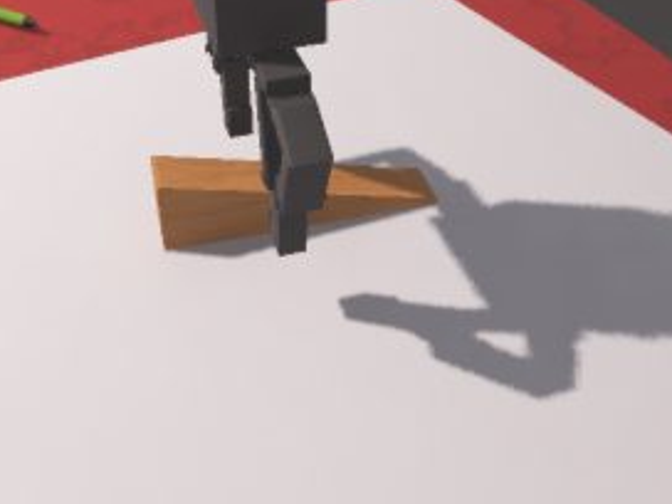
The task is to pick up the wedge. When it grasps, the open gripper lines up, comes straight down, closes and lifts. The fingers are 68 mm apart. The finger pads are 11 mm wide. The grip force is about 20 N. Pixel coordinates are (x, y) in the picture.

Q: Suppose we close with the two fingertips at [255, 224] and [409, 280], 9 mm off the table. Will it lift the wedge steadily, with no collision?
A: No
